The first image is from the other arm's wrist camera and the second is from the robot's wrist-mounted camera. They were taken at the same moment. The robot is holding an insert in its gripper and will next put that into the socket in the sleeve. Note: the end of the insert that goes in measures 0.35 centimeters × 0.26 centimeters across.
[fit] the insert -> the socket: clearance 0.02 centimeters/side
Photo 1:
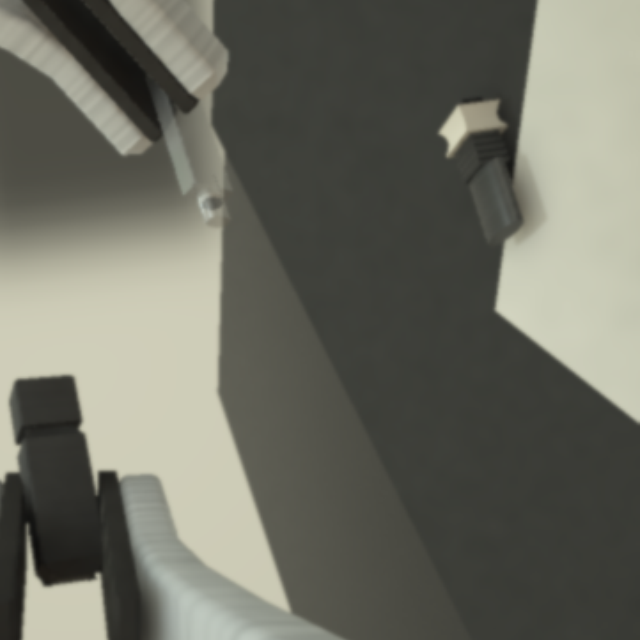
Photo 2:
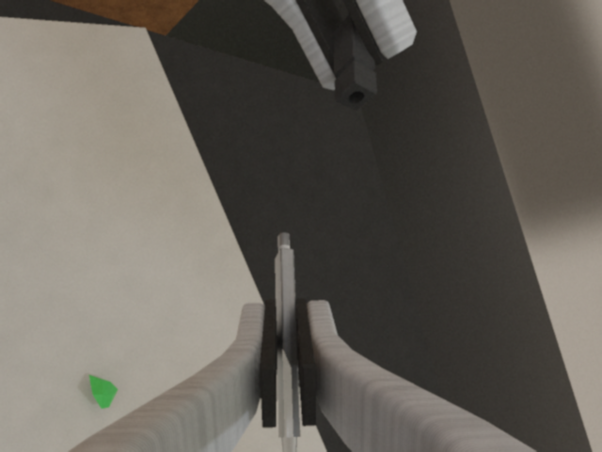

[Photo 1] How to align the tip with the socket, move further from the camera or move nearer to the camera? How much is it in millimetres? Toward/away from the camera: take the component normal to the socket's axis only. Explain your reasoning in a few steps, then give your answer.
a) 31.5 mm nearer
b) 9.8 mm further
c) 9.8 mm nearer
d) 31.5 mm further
Photo 1: tip at (218,221), socket at (40,386)
Photo 2: tip at (283,235), socket at (355,97)
Let g be the gap along the axis, d the offset away from photo 1's camera, and s the offset to the right in photo 1
s ≈ 27.8 mm
In photo 1 it looks 19.1 mm out along the axis: 0.92 g - 0.39 d + 0.06 s = 19.1
In photo 2 it looks 31.6 mm out along the axis: 0.73 g + 0.6 d + 0.32 s = 31.6
Solving: g = 23.1 mm, d = 9.8 mm
Final answer: c

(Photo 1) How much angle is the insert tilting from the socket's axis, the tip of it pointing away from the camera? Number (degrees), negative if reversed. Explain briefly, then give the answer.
Tip at (218,221)
20 mm back along its center line: (183,120)
If it were straight, that would be at (186,114)
The difference has a component of 4.7 px further from the camera
At about 4.27 px/mm, that's 4.7 / 4.27 = 1.1 mm
Its rear end leans asin(1.1 / 20) = 3° that way, so its tip points nearer to the camera
Final answer: -3

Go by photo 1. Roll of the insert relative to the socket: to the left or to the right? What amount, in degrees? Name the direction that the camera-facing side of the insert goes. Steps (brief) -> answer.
Across its tip, its midline runs from (212,227) to (223,216)
Matched to the socket, that would run from (215,227) to (220,215)
So it's rolled about 19° to the right
Final answer: 19° right

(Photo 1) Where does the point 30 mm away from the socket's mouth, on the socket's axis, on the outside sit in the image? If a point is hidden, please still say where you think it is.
(7,192)

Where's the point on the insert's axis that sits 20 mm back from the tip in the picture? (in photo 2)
(285,313)

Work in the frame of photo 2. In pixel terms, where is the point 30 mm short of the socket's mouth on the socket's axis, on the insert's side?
(362,213)

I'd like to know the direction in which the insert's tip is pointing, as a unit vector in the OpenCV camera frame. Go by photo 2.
[-0.04, -0.91, 0.42]

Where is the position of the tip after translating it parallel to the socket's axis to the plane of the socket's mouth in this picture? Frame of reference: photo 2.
(285,160)

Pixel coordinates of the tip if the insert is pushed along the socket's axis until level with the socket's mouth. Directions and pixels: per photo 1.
(260,366)
